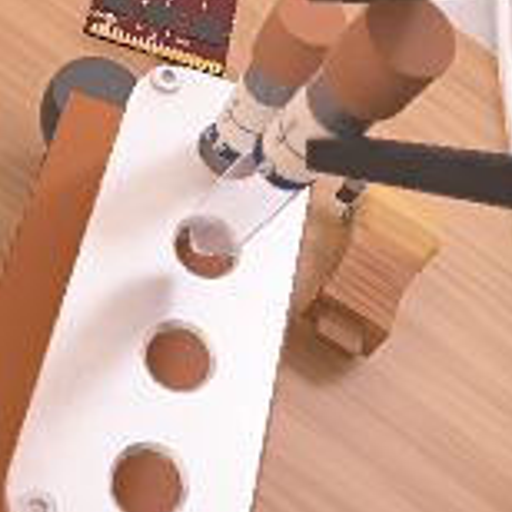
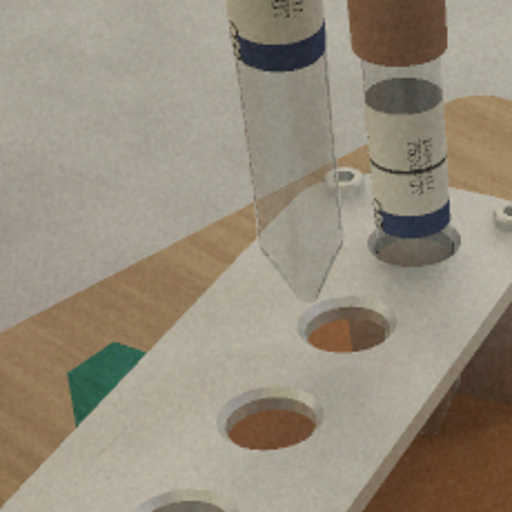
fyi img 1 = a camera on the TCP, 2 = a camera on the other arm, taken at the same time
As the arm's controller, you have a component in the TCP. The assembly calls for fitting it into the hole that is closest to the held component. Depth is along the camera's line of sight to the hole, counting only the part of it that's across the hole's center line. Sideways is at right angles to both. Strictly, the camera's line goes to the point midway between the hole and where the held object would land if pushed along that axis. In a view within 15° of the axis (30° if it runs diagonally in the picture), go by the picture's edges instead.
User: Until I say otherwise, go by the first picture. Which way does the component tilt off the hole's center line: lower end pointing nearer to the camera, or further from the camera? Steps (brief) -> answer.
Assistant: If it were straight, the component would be seen about 33° from end-on
It's seen about 29° from end-on
Its top leans 33 - 29 = 4° nearer to the camera, so its lower end points further from the camera
Answer: Further
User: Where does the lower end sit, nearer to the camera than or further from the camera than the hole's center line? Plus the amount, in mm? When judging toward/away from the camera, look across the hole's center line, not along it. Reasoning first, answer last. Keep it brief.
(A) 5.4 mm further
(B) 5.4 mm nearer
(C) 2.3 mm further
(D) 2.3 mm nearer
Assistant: The first picture: lower end at (199, 246), hole at (207, 246)
The second picture: lower end at (307, 296), hole at (347, 324)
Let g be the gap along the axis, d the offset away from the first picture's camera, and s the offset to the right in the first picture
s ≈ -1.1 mm
In the first picture it looks -0.8 mm out along the axis: 0.55 g + 0.84 d = -0.8
In the second picture it looks 3.9 mm out along the axis: 0.83 g + 0.4 d - 0.4 s = 3.9
Solving: g = 6.8 mm, d = -5.4 mm
Answer: B
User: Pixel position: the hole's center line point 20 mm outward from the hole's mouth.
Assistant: (243, 190)
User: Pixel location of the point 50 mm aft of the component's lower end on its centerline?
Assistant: (321, 122)
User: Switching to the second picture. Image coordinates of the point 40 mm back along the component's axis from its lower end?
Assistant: (277, 26)
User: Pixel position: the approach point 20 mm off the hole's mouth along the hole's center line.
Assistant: (332, 191)
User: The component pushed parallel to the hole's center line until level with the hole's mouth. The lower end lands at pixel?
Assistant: (312, 339)
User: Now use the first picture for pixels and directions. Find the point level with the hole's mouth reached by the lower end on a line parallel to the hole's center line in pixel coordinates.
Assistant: (187, 264)
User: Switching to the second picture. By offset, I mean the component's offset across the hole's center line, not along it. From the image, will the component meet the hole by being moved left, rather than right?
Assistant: No
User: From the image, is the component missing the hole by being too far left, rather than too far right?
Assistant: Yes
